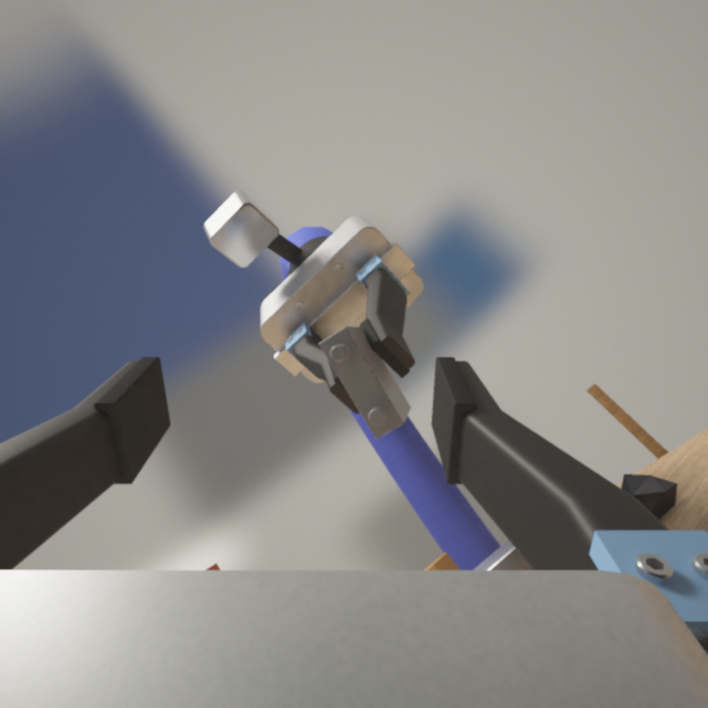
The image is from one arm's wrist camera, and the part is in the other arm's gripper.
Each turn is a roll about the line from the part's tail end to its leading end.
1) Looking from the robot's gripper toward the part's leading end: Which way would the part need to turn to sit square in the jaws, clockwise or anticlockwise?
Clockwise

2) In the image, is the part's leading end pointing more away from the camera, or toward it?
Toward

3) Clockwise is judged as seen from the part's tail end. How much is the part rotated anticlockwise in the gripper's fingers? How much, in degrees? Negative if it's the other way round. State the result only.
+11
